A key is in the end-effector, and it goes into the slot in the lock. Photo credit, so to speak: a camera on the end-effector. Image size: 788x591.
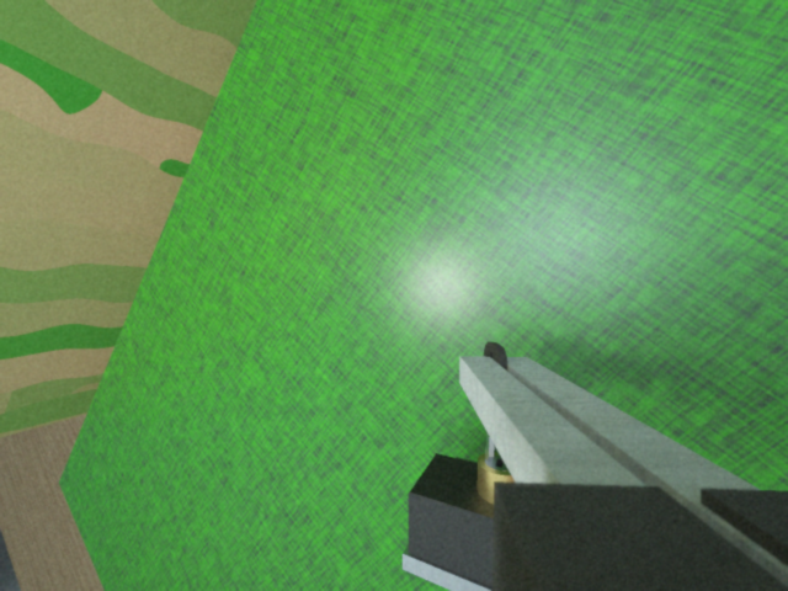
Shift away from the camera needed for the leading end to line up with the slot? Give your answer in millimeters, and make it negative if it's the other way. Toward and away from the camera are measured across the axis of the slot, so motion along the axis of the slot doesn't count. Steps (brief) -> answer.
Leading end at [488, 459], slot at [499, 463]
Gap along the axis ≈ 0.2 mm
Pushed straight in, it lands at [488, 460]
Its miss has a component of 1.1 px away from the camera
Scale that way ≈ 1.19 px/mm
Offset = 1.1 / 1.19 = 0.9 mm
So: -0.9

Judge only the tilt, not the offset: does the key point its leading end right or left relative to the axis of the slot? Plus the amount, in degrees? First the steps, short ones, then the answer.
Leading end at [488, 459]
50 mm back along its center line: [495, 346]
If it were straight, that would be at [490, 346]
The difference has a component of 5.0 px right
At about 2.41 px/mm, that's 5.0 / 2.41 = 2.1 mm
Its tail end leans asin(2.1 / 50) = 2° that way, so its leading end points left
So: Left, 2°

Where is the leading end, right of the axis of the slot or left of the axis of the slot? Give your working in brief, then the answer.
Leading end at [488, 459], slot at [499, 463]
Gap along the axis ≈ 0.2 mm
Pushed straight in, it lands at [488, 460]
Its miss has a component of 11.1 px left
Scale that way ≈ 2.44 px/mm
Offset = 11.1 / 2.44 = 4.5 mm
So: Left
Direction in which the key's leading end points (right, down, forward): [-0.05, 1.00, 0.03]
